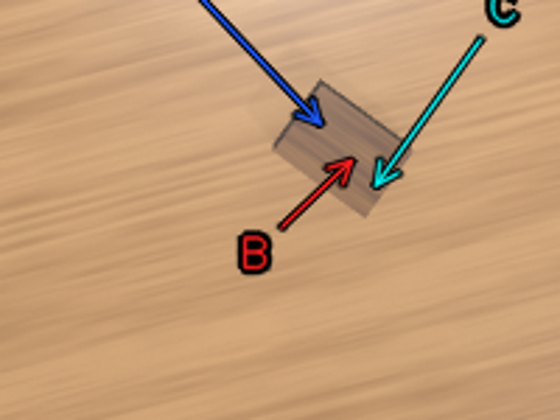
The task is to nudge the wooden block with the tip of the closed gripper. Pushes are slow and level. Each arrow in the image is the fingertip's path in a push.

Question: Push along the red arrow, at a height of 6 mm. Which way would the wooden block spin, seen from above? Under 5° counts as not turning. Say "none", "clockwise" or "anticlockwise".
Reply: anticlockwise
